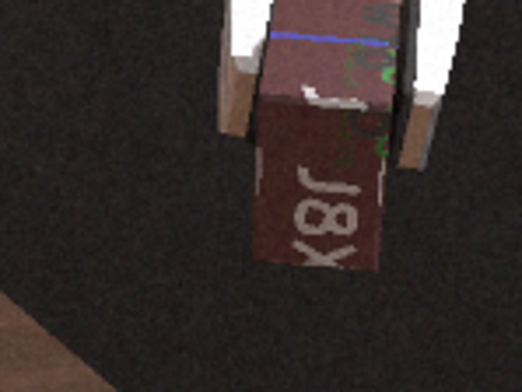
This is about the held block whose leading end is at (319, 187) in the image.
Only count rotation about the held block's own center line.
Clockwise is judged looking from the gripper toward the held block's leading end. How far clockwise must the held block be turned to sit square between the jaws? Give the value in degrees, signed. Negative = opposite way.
-6.8
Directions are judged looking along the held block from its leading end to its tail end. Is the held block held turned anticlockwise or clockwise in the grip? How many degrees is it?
6.8° anticlockwise
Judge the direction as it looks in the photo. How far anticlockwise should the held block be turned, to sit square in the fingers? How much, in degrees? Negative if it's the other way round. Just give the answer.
-6.8
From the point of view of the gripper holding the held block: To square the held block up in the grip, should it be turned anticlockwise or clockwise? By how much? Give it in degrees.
6.8° anticlockwise
